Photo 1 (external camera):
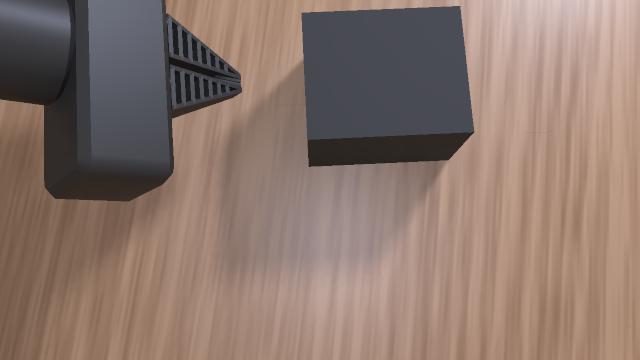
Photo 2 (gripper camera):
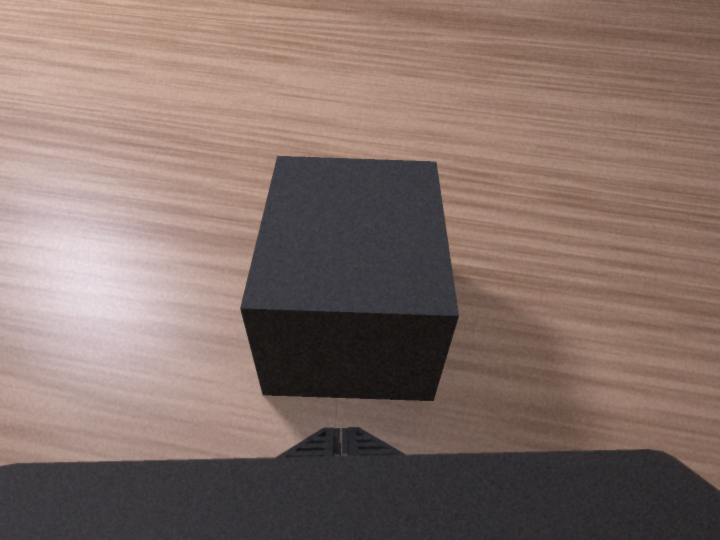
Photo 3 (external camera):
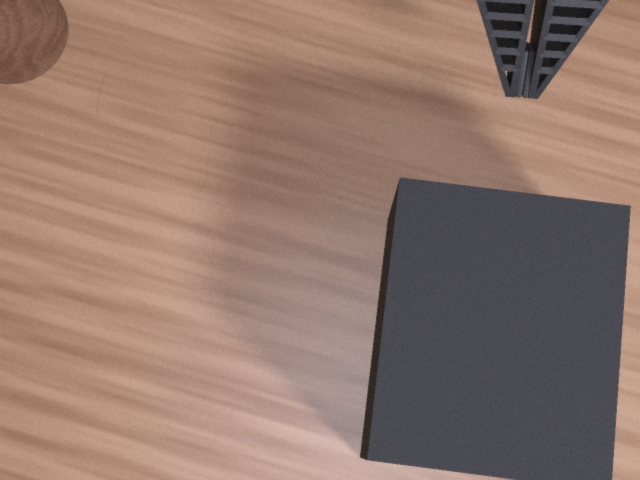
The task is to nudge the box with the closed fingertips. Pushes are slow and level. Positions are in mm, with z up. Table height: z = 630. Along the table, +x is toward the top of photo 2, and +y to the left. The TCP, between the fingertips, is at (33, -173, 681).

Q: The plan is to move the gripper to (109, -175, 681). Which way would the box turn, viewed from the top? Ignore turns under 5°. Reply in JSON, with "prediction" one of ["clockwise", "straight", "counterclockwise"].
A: {"prediction": "straight"}

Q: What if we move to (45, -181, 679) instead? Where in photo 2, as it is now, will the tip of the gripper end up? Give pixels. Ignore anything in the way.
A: (364, 412)

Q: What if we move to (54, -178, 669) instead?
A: (354, 401)

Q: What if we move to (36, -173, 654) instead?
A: (341, 464)

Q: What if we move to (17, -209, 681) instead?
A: (453, 493)

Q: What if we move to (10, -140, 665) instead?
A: (235, 530)

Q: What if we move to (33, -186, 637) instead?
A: (372, 487)

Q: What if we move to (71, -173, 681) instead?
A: (343, 346)
